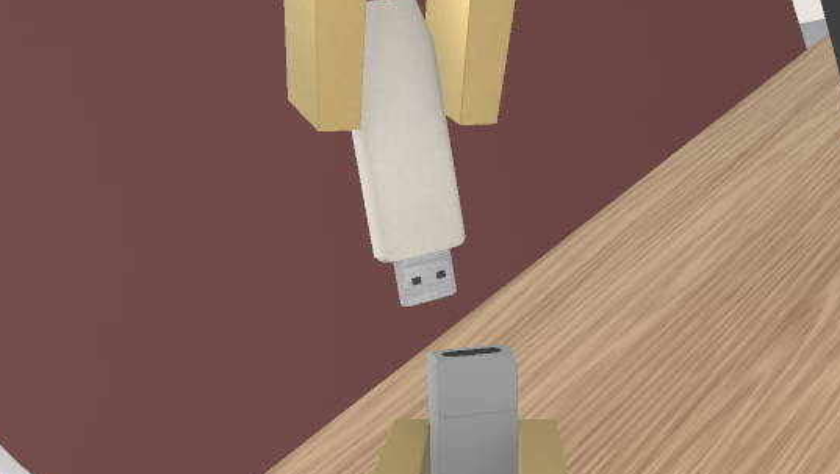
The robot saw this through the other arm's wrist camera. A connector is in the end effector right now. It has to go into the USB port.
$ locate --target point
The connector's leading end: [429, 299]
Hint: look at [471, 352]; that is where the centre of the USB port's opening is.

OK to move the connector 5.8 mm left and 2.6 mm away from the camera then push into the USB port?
No. That move goes the wrong way. Swing the connector's back end 7.8° right, pivoting on its tip. Turn it 10.5° clockwise, as seen from its back end. Move the connector 5.8 mm right and 2.6 mm away from the camera. Then guide it straight in.
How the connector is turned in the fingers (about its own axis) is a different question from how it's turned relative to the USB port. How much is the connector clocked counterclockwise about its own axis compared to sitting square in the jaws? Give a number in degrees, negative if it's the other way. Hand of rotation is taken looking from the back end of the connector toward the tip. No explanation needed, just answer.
-0.1
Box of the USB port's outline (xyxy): [441, 347, 501, 357]
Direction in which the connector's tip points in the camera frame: [0.15, 0.97, 0.19]
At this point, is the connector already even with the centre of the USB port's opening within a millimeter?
No
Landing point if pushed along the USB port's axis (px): [431, 358]
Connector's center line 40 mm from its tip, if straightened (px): [421, 5]
